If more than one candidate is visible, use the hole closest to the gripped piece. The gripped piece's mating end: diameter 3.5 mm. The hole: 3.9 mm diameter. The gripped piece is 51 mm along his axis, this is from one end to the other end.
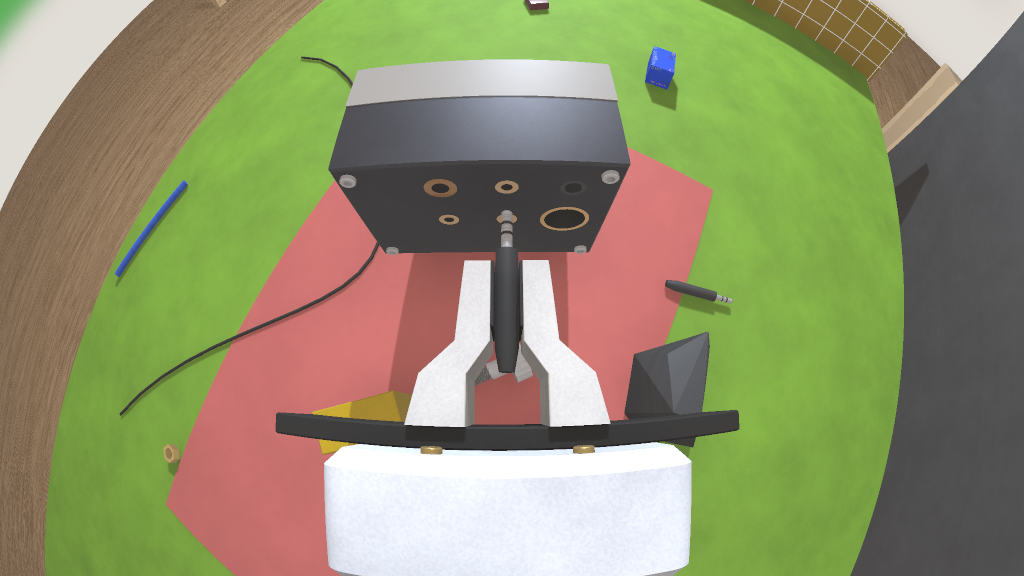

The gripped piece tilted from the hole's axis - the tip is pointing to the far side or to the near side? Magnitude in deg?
0 deg

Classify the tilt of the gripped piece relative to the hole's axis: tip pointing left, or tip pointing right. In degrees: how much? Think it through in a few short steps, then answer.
Tip at x=506, y=211
50 mm back along its center line: x=506, y=369
If it were straight, that would be at x=507, y=369
The difference has a component of 0.7 px left
At about 3.57 px/mm, that's 0.7 / 3.57 = 0.2 mm
Its back end leans asin(0.2 / 50) = 0° that way
Answer: 0 deg
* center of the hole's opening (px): x=506, y=187
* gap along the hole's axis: 8.9 mm
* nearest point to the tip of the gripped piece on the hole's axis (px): x=506, y=210
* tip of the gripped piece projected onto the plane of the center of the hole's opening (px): x=506, y=188
